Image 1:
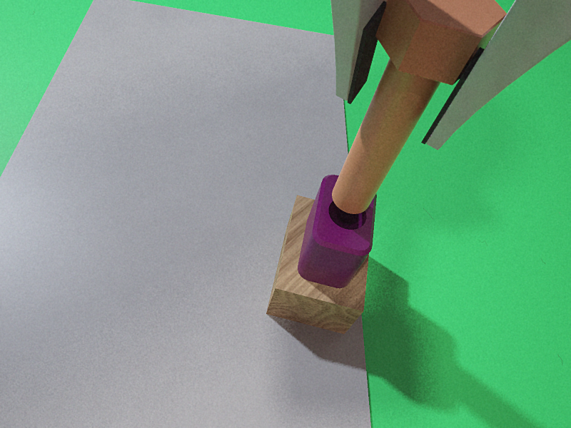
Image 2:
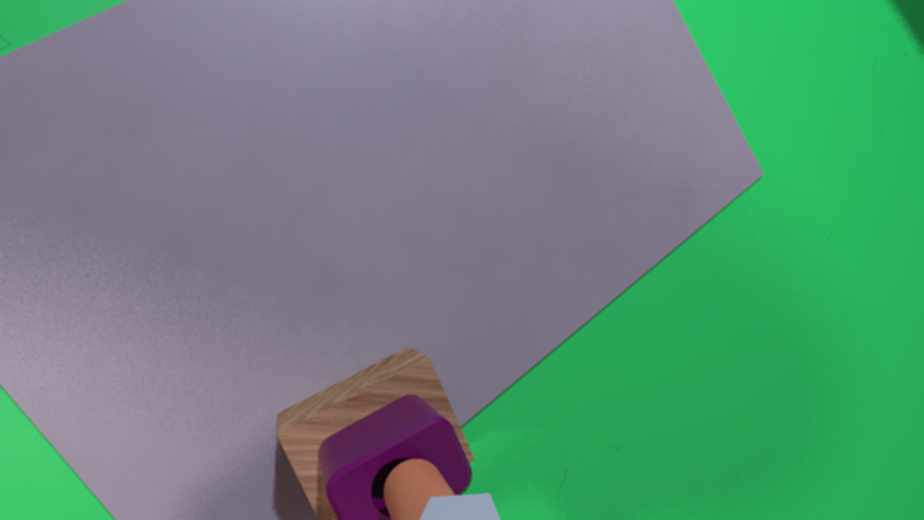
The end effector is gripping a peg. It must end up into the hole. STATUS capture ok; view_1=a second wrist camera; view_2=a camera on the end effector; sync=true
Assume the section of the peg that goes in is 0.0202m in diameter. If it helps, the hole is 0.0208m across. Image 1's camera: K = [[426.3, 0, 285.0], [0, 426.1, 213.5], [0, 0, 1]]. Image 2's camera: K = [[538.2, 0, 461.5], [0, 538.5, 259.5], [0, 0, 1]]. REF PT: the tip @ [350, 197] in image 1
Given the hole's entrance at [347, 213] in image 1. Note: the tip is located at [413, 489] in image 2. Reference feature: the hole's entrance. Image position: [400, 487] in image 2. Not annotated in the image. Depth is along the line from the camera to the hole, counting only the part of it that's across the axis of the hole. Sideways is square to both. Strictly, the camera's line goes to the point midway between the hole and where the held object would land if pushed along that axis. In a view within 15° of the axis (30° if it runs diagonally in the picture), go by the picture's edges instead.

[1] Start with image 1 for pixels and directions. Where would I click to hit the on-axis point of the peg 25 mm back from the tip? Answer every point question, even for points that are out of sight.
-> [366, 167]

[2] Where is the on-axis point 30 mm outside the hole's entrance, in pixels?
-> [365, 177]

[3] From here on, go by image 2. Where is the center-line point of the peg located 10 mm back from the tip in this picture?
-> [419, 501]

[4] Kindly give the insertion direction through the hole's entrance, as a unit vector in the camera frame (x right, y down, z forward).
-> [-0.33, 0.03, 0.94]

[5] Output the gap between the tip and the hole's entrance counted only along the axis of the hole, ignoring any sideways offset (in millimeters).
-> 9

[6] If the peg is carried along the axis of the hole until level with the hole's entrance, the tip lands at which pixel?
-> [407, 479]

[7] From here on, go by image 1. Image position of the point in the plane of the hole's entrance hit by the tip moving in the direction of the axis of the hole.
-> [345, 207]

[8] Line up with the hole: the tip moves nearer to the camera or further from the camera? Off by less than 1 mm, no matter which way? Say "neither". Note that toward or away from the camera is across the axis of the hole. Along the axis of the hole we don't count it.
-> nearer

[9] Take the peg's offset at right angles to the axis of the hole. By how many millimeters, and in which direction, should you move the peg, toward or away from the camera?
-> 3 mm toward the camera

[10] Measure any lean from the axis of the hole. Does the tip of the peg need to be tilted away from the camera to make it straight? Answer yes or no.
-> no

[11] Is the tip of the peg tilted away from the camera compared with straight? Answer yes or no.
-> yes

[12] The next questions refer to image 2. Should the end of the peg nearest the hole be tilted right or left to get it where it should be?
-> left
